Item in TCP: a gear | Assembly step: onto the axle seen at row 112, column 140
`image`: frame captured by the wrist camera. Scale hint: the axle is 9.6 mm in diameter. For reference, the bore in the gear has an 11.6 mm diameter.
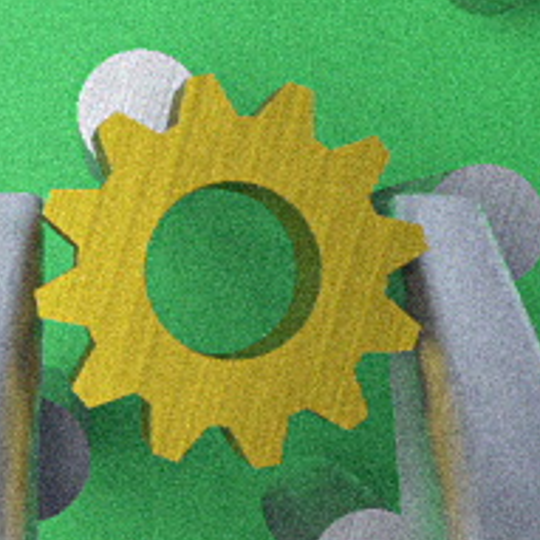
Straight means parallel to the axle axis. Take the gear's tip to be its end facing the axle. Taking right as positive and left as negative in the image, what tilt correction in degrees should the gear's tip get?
2°

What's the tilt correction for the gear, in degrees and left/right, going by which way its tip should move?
2° right

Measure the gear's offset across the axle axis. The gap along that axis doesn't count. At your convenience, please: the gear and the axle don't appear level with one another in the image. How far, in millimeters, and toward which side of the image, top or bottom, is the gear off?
Toward the bottom, 12 mm

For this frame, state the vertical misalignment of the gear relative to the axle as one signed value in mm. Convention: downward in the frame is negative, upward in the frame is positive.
-12 mm

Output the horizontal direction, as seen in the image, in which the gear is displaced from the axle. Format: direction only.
right

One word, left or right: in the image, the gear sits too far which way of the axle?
right

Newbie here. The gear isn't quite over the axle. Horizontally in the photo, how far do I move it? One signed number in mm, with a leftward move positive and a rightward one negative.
+5 mm
